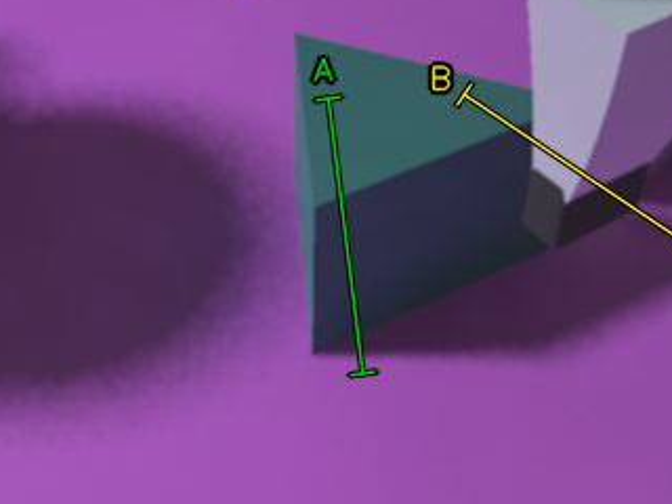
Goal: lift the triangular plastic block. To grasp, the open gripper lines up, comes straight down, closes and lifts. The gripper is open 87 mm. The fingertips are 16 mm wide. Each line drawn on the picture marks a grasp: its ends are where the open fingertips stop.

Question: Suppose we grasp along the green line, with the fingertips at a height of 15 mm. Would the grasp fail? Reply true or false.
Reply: false
